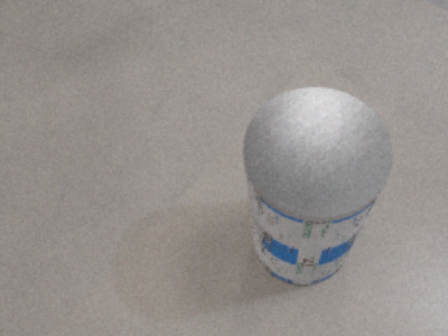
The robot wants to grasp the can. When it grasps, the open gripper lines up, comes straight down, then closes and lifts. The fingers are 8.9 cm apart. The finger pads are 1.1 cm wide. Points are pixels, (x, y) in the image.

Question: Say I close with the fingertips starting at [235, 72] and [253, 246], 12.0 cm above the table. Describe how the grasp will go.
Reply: It slips out as the fingers close.
